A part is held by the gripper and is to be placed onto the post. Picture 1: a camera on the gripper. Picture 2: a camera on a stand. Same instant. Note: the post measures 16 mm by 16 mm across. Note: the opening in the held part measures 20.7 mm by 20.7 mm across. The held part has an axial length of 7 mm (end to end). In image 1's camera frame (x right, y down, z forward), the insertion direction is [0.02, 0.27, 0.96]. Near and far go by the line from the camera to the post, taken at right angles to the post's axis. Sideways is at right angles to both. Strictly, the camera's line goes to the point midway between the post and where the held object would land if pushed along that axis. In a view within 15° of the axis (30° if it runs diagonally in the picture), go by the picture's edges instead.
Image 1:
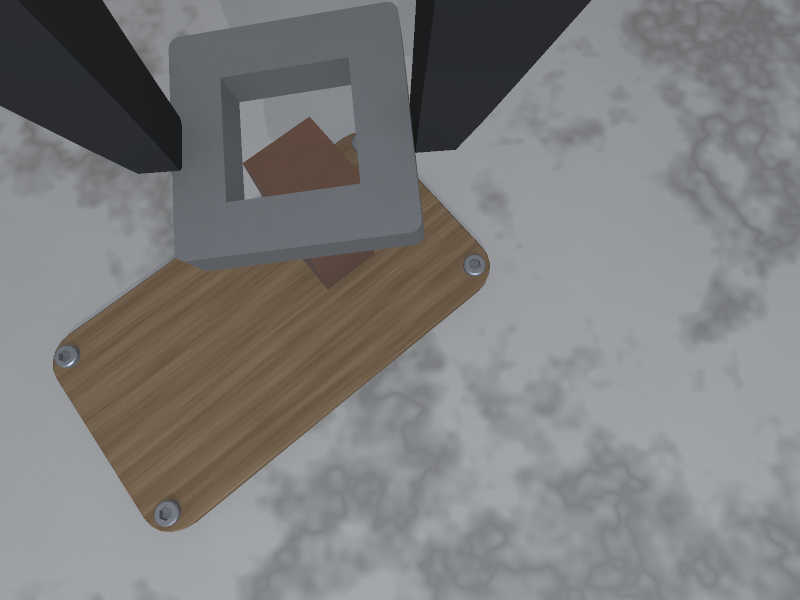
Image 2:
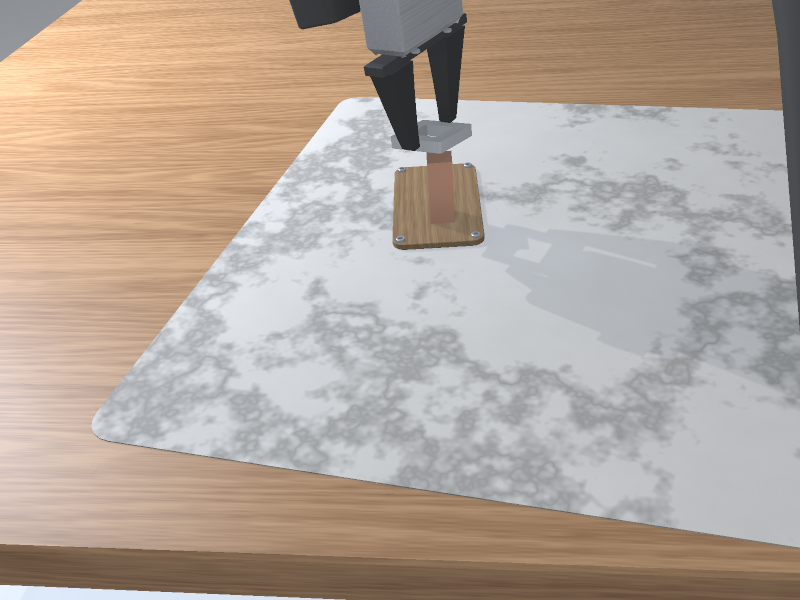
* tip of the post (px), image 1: (300, 167)
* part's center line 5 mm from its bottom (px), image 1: (292, 136)
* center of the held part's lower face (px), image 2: (432, 141)
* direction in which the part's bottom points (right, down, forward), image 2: [0.11, 0.88, 0.46]
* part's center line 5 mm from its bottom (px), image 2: (431, 134)
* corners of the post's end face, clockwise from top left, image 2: (426, 152), (451, 150), (452, 161), (426, 163)
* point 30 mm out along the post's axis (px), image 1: (255, 53)

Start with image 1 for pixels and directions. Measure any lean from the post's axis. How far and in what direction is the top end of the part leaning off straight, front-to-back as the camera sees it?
4° toward the camera

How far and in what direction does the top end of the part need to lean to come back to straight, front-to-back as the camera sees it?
4° away from the camera
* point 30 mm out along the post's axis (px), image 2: (436, 113)

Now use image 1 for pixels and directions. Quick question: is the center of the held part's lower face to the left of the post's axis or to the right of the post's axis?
right

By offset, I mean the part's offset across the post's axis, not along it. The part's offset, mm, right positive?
1.3 mm
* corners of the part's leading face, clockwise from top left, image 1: (191, 65), (401, 31), (425, 244), (198, 272)

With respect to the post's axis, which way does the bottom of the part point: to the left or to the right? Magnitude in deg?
7° right
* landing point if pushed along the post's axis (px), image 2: (433, 157)
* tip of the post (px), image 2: (439, 157)

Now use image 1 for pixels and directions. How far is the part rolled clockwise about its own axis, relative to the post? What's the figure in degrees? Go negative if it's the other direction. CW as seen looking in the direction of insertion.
34

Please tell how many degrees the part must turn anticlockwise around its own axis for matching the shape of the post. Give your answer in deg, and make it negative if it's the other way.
34
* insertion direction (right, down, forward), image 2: [0.08, 0.81, 0.58]
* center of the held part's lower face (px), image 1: (301, 149)

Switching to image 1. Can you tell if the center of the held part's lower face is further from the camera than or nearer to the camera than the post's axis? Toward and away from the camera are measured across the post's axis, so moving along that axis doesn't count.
nearer

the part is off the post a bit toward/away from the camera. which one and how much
toward, 3.6 mm
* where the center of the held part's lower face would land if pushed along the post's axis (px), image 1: (313, 181)

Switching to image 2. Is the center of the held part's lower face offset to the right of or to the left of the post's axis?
left

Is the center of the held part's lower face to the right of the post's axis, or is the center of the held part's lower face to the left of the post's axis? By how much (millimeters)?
3.8 mm left
